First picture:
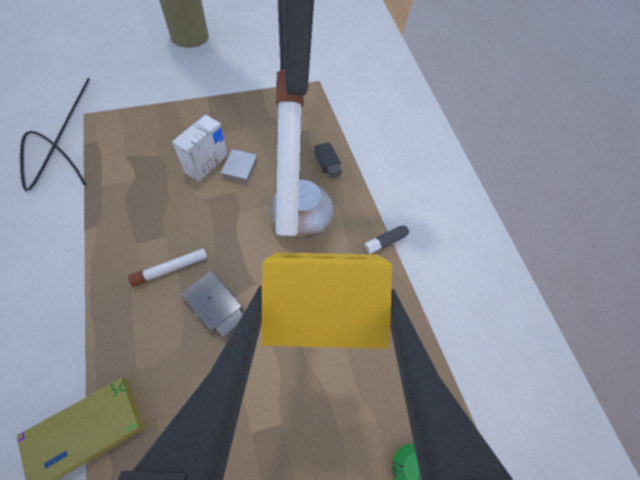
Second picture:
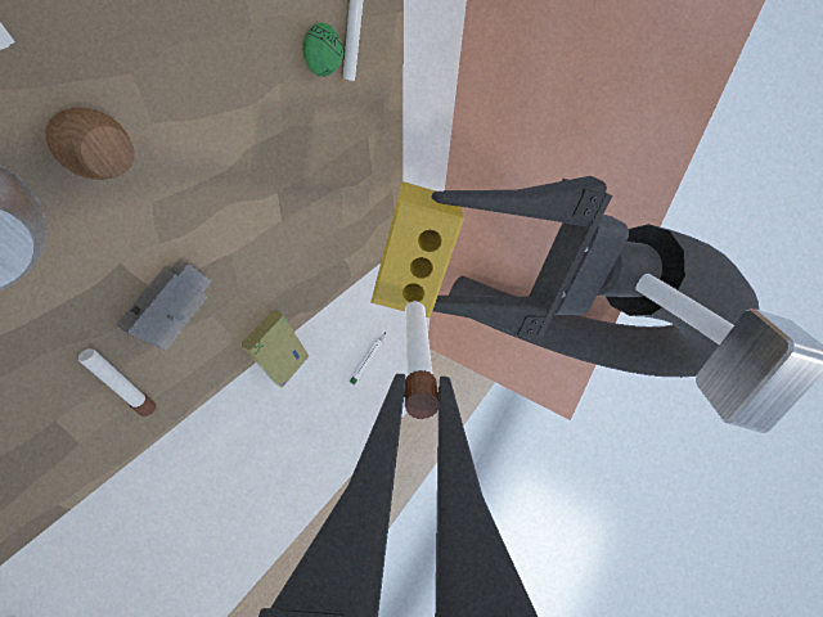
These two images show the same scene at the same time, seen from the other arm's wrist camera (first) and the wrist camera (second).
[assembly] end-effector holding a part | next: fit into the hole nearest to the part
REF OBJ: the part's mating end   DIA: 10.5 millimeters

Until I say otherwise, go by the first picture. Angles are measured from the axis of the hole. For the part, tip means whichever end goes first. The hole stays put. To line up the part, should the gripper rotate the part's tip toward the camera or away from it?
Rotate the tip 4° toward the camera.
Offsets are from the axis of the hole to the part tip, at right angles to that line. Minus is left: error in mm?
-4 mm
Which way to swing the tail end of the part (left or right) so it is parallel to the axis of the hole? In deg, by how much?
1 degree left
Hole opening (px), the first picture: x=293, y=256
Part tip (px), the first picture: x=286, y=234
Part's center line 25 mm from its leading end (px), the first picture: x=287, y=182
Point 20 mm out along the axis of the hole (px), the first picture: x=294, y=215
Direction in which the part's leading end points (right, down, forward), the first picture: [-0.04, 0.99, 0.12]
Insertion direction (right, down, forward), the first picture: [-0.02, 1.00, 0.05]
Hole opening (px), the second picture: x=413, y=293
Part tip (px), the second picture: x=414, y=309
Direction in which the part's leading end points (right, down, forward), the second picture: [-0.04, -0.48, 0.87]
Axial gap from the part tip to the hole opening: 11 mm
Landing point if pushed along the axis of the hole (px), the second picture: x=415, y=299
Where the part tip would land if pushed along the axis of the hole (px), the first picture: x=286, y=256
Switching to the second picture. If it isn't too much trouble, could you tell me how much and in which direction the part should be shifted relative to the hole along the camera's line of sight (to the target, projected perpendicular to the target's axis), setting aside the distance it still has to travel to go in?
4 mm toward the camera
